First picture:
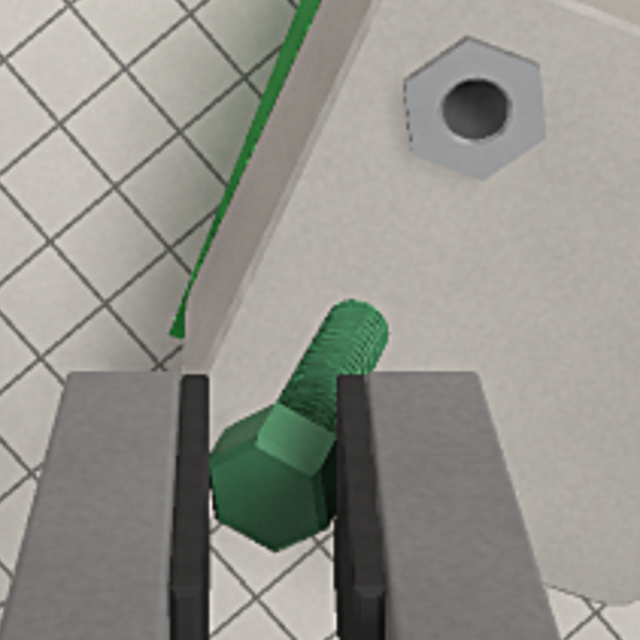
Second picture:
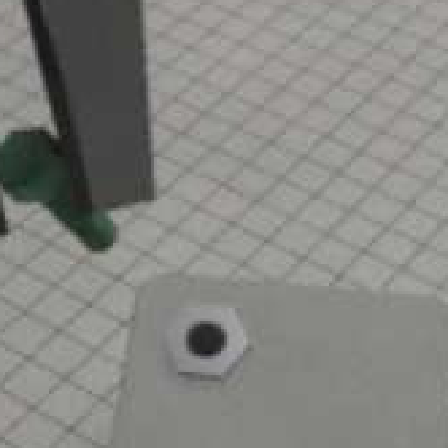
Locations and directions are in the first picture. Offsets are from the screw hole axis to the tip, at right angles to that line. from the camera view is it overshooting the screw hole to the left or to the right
to the left
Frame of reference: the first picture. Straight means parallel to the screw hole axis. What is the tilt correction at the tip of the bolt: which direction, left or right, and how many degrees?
Left, 18°
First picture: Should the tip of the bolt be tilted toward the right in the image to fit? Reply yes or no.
no
